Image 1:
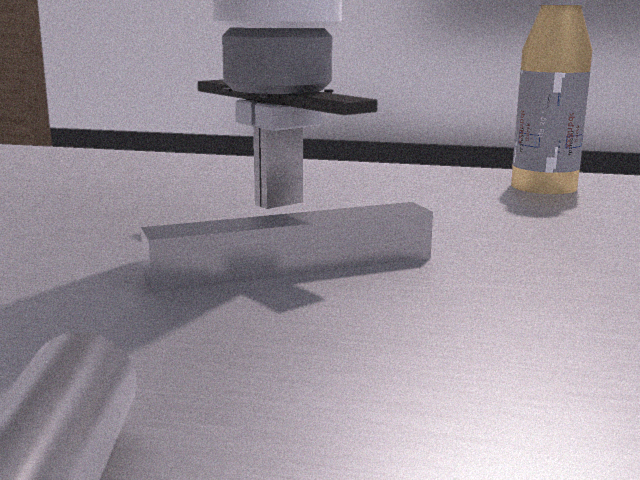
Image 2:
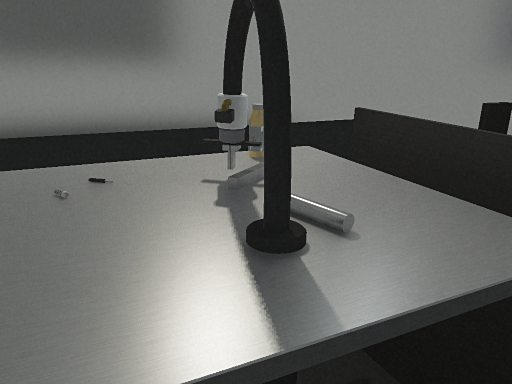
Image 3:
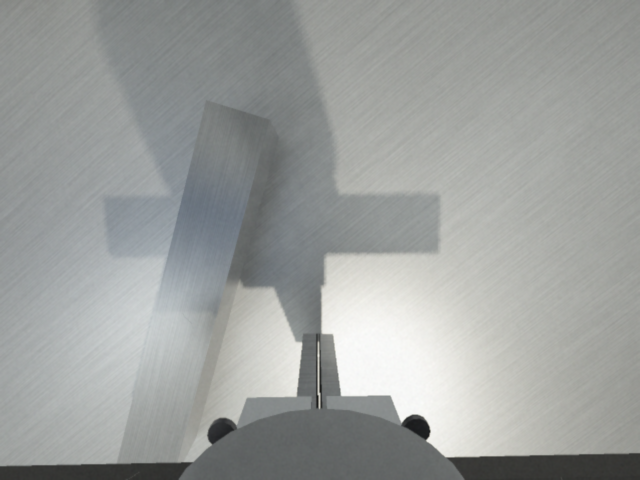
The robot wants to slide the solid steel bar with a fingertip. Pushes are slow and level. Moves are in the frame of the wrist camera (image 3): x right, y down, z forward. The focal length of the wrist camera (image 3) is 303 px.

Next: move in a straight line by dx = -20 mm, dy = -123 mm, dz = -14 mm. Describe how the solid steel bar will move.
It slides along with almost no turn.
